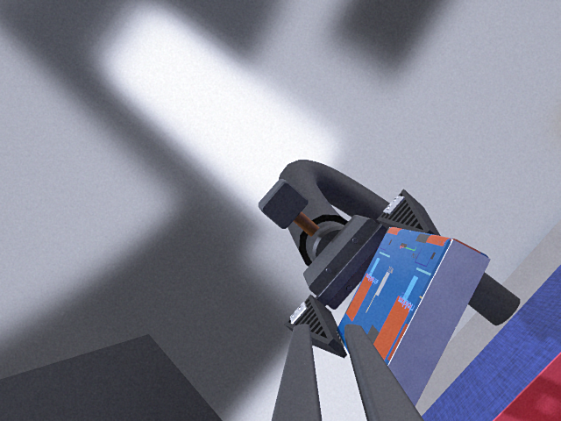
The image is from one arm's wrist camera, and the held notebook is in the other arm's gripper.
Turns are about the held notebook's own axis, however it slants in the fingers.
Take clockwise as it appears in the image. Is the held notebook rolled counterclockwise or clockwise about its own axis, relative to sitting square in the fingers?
counterclockwise

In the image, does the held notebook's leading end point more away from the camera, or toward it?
toward
